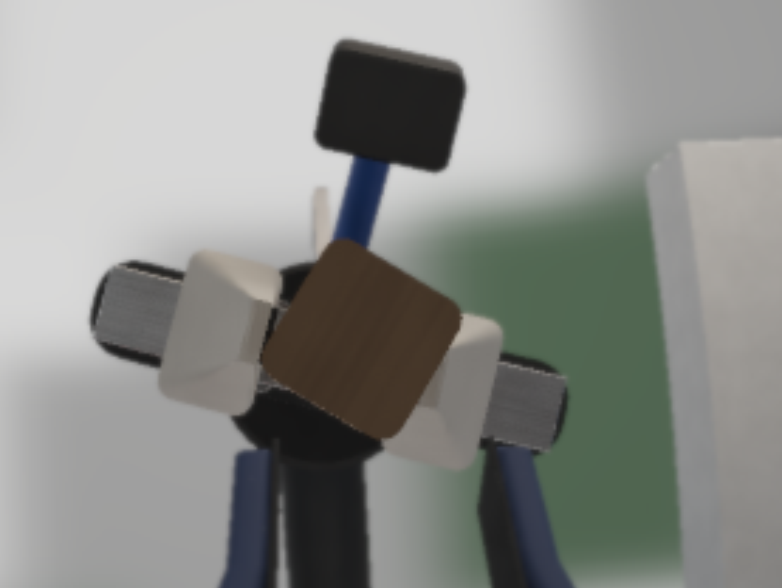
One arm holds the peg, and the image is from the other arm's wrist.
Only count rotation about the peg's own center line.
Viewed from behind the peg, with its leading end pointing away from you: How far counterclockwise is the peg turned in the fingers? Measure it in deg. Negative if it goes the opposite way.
+17
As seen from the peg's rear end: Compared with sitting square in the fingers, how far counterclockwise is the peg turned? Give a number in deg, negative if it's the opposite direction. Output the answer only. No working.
+17
